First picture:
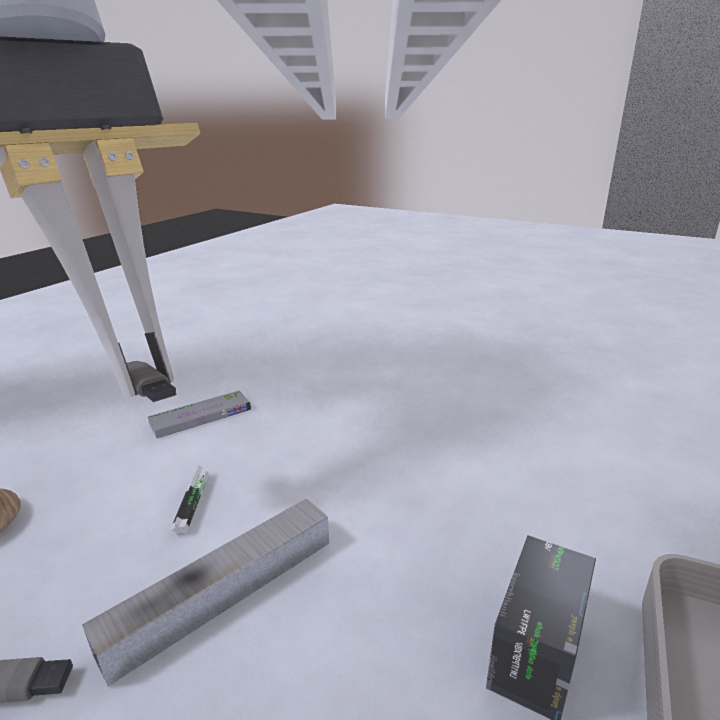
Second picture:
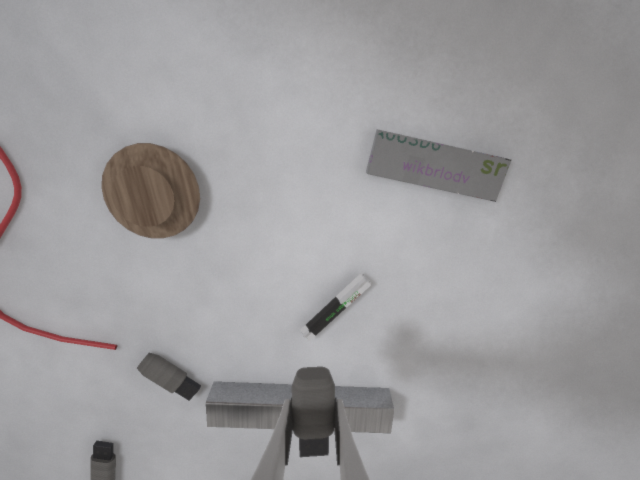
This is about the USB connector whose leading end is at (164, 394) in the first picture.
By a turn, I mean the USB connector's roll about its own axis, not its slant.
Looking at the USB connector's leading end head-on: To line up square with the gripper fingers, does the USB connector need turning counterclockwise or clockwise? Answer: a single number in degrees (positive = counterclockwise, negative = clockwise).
+4
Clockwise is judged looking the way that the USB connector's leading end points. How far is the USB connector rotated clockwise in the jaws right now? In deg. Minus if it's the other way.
-4
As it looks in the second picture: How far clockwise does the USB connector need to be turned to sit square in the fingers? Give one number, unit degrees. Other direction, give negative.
+4
